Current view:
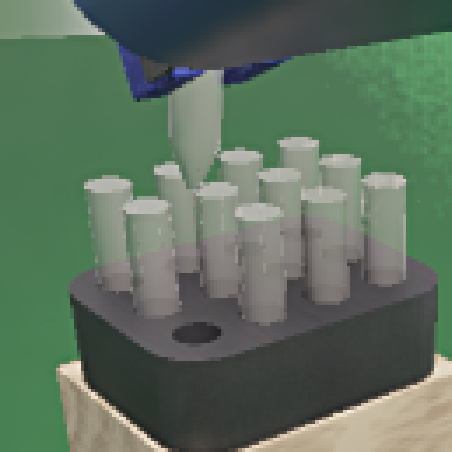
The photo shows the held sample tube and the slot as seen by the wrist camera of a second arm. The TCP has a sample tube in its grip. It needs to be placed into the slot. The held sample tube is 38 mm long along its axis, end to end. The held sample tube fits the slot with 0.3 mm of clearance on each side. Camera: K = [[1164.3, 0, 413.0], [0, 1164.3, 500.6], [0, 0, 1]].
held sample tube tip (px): (192, 188)
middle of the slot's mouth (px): (196, 333)
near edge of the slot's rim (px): (197, 344)
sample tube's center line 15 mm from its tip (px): (195, 101)
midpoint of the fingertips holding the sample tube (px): (183, 61)
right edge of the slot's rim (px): (222, 331)
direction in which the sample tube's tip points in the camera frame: [-0.12, 0.87, 0.48]
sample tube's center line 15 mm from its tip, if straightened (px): (185, 102)
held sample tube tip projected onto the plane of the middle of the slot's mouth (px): (206, 340)
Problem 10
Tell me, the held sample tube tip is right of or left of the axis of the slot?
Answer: right
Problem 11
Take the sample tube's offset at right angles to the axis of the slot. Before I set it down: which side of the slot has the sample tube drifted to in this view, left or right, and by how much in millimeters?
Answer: Right, 1.7 millimeters
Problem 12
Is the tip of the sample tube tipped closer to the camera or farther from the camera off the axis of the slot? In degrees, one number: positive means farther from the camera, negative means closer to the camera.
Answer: -4
